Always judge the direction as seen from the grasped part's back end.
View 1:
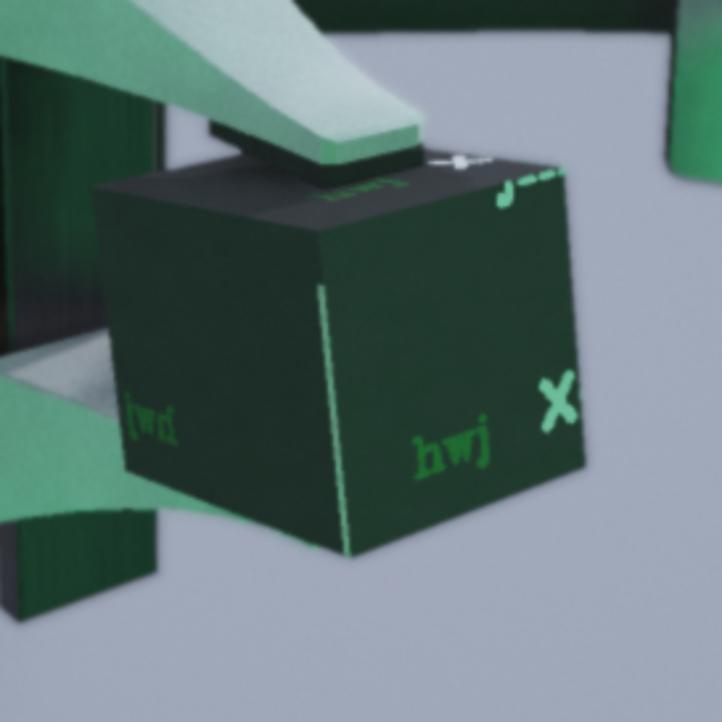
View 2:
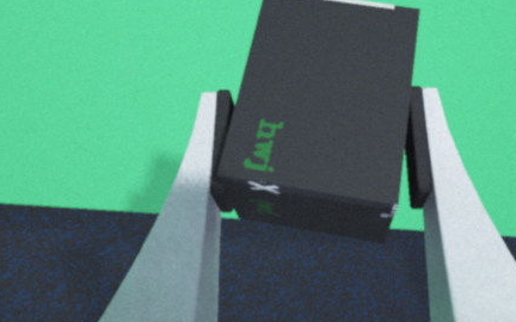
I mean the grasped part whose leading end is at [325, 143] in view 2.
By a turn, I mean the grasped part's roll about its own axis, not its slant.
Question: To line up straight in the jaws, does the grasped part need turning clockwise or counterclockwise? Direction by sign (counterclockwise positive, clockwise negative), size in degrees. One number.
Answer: 11
